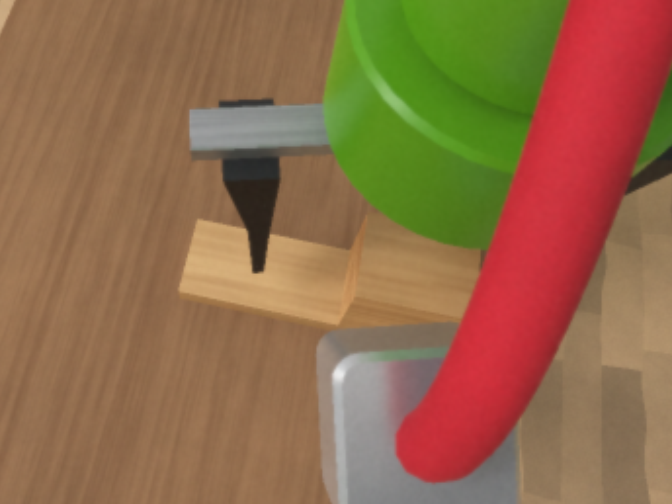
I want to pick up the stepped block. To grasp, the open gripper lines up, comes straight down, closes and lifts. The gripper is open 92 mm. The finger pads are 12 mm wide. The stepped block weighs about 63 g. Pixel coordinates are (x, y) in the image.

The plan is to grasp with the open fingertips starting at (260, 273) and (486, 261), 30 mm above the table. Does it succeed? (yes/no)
yes
